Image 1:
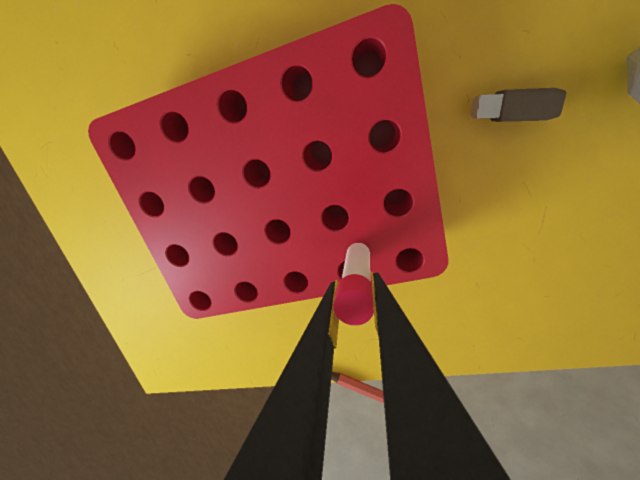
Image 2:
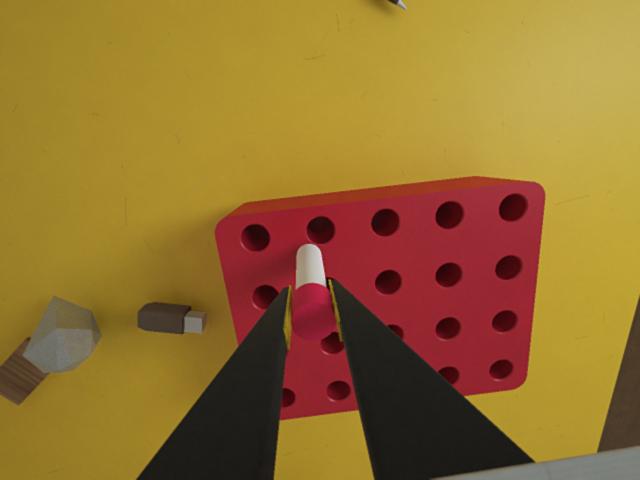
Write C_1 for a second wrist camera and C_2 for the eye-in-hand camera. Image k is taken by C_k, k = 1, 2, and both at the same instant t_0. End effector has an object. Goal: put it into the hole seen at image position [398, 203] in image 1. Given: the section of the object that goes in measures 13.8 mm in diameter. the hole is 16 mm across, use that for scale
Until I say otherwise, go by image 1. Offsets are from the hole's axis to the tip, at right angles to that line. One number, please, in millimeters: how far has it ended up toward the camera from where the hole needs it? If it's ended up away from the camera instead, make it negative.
-26.6 mm
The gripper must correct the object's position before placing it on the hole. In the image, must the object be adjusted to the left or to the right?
To the right
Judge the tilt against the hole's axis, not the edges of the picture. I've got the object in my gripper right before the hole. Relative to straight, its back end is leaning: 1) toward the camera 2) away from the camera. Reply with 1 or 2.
1
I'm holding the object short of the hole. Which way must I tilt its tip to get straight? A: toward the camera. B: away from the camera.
A
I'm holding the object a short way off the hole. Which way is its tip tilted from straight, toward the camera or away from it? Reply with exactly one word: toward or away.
away
